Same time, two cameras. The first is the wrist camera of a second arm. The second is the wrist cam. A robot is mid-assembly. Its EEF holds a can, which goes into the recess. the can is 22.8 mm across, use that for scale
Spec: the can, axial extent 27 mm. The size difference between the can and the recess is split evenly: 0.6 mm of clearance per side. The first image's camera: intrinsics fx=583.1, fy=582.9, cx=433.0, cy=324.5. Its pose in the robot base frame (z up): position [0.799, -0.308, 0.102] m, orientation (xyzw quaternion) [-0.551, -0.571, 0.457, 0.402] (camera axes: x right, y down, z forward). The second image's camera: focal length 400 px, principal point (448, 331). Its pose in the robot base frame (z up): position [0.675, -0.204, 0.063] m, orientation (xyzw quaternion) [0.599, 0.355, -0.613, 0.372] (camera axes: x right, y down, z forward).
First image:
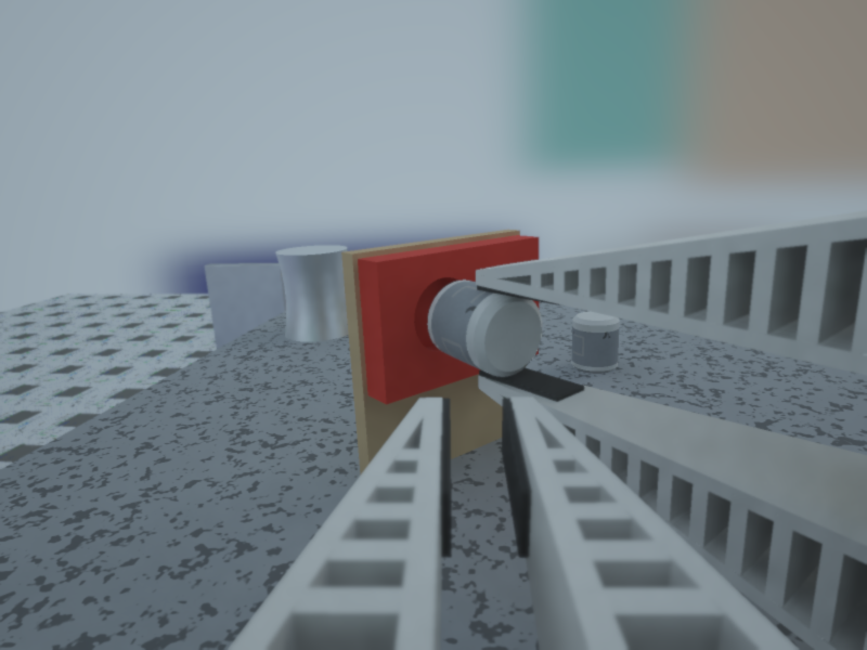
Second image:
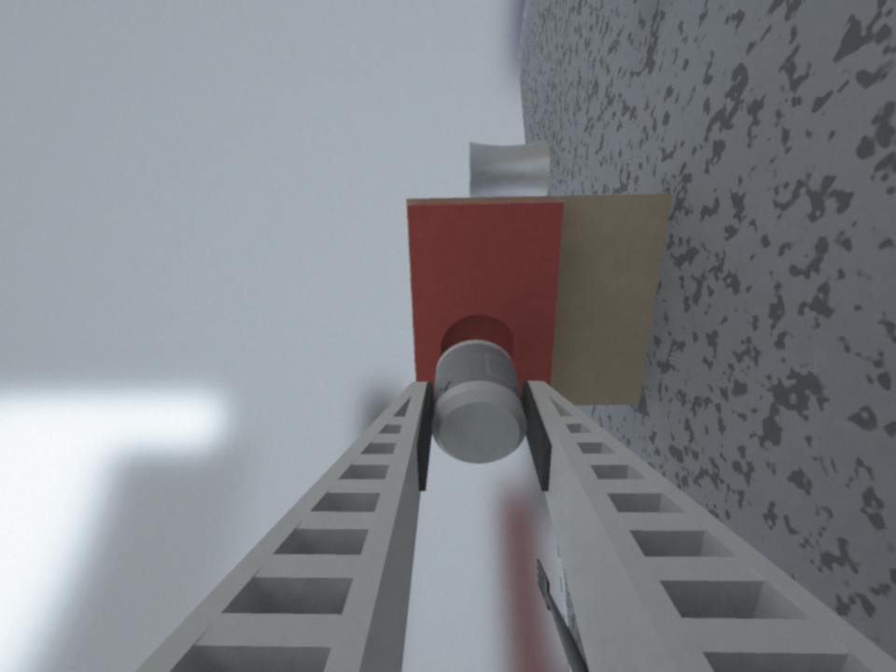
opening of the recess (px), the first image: (444, 315)
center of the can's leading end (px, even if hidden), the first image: (457, 316)
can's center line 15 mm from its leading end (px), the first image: (486, 327)
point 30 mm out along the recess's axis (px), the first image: (514, 333)
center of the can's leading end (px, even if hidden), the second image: (474, 370)
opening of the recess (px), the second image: (478, 351)
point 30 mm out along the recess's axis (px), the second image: (484, 397)
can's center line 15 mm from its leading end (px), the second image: (477, 401)
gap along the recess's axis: 9 mm
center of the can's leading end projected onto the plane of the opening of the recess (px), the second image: (473, 358)
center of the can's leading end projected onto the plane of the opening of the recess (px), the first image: (438, 312)
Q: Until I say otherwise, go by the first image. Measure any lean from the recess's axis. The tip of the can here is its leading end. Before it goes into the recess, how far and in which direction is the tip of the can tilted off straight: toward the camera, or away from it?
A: 7° away from the camera
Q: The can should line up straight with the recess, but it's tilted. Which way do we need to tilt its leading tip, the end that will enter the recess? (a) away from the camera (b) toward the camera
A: b
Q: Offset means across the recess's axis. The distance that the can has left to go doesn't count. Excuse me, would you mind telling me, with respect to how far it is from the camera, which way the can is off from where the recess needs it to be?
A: Too near the camera
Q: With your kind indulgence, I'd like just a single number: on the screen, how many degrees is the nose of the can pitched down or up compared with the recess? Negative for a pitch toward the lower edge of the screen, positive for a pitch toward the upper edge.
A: +3°
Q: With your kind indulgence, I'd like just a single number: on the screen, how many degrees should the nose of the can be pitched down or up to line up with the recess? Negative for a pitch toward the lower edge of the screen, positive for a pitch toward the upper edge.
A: -3°
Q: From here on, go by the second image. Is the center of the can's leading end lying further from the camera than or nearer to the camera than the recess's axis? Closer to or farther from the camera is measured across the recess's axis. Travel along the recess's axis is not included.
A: further
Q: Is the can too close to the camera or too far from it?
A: Too far
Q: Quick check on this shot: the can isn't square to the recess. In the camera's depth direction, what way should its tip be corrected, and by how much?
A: Away from the camera, 8°
